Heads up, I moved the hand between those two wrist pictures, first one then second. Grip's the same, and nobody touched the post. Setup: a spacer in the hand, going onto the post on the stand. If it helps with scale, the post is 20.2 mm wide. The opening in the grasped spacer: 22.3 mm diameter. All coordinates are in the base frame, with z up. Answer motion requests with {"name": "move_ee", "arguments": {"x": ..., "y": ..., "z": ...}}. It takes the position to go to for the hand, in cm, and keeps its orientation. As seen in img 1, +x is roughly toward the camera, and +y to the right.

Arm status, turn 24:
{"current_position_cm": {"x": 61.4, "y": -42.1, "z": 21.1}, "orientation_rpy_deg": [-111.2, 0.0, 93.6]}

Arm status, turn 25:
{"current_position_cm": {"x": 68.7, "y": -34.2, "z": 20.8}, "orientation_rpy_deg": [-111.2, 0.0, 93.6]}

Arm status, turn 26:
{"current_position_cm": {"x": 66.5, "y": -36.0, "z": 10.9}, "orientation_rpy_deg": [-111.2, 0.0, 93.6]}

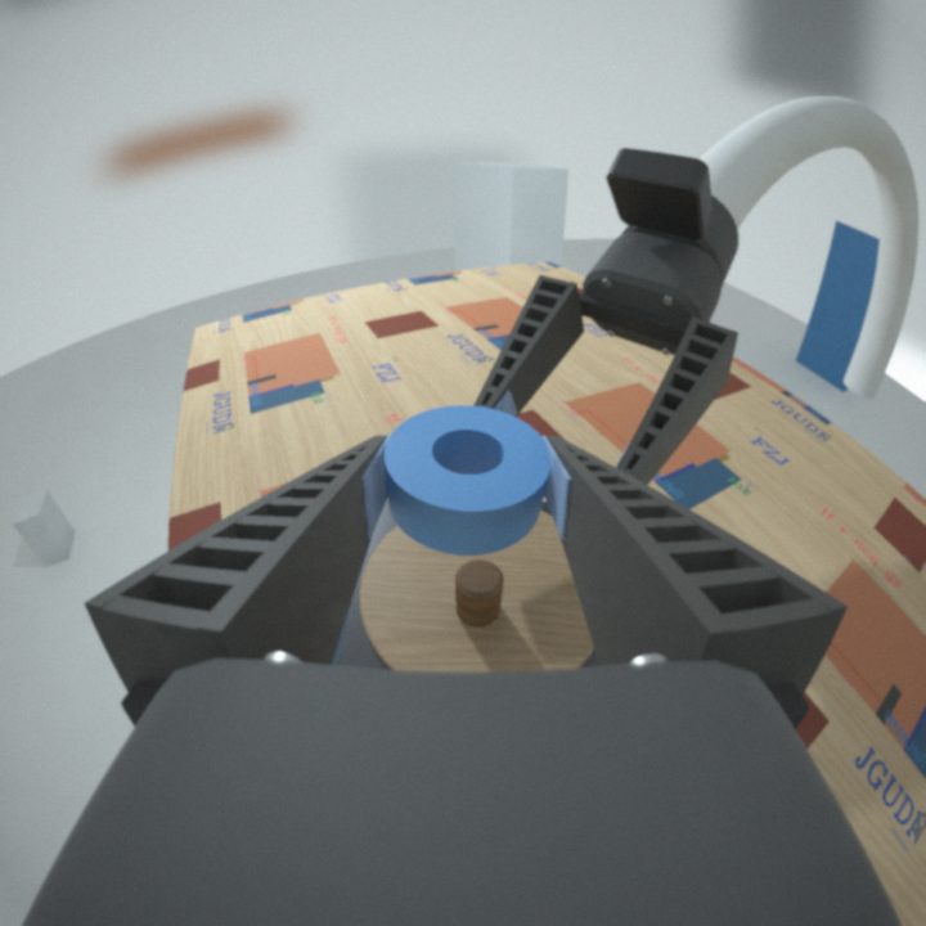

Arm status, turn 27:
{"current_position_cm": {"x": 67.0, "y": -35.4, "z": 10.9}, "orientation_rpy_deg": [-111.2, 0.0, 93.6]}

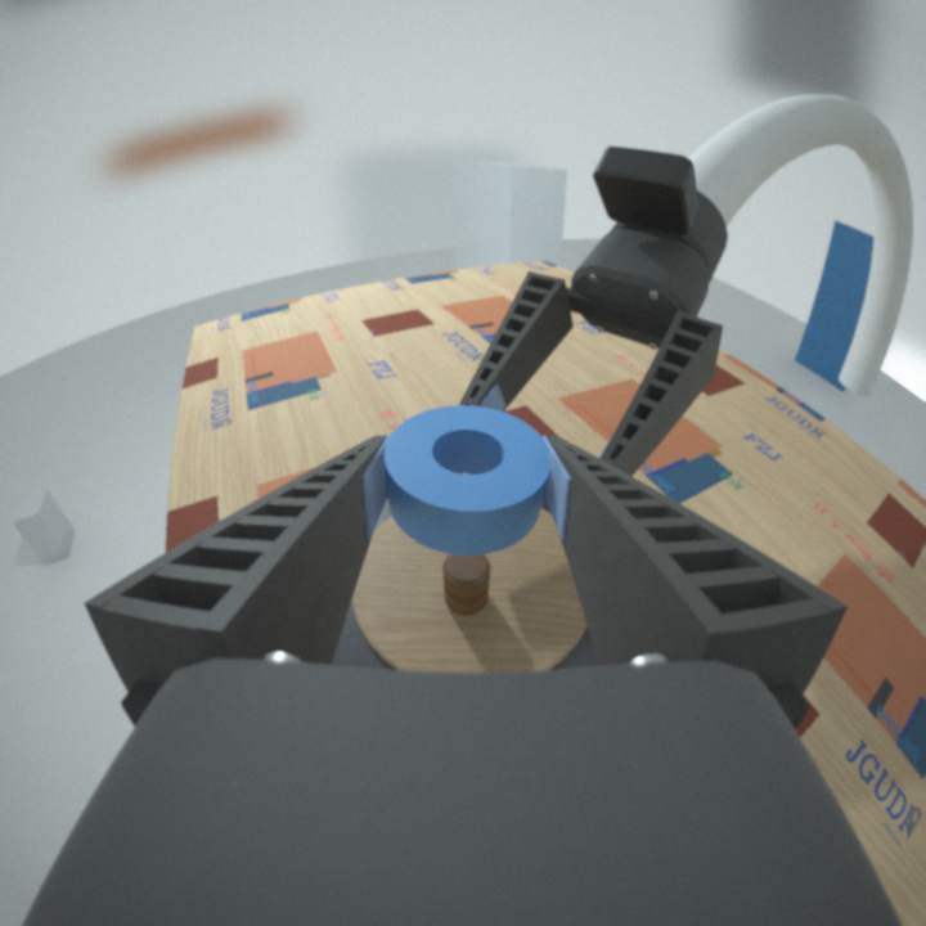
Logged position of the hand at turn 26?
{"x": 66.5, "y": -36.0, "z": 10.9}
